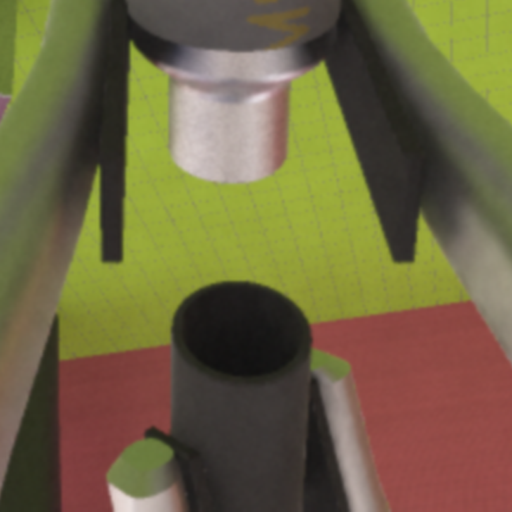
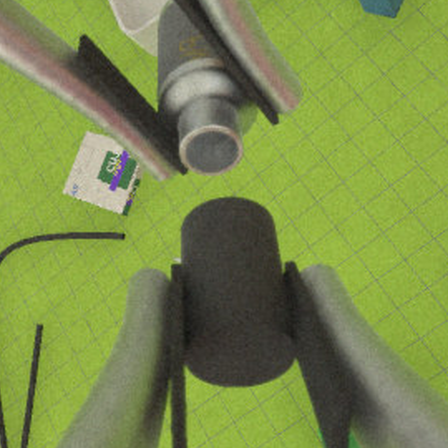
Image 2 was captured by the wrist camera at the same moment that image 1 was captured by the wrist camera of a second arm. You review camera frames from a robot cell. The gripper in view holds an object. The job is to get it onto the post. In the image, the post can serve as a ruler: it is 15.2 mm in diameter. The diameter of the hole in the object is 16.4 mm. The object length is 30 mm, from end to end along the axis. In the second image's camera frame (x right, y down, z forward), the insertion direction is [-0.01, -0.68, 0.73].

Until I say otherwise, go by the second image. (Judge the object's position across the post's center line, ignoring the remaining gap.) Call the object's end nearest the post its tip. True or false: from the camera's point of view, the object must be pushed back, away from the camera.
True

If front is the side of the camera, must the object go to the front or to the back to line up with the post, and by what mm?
To the back, 1.8 mm.
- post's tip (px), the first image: (227, 148)
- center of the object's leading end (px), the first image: (241, 328)
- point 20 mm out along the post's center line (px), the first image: (224, 279)
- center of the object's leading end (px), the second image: (227, 230)
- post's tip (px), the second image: (211, 152)
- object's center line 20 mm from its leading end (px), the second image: (235, 309)
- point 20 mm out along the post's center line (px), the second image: (217, 212)
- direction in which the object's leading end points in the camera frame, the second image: [-0.01, -0.68, 0.73]
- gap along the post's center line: 27.4 mm
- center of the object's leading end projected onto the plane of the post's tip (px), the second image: (219, 145)
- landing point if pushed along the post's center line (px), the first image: (247, 151)
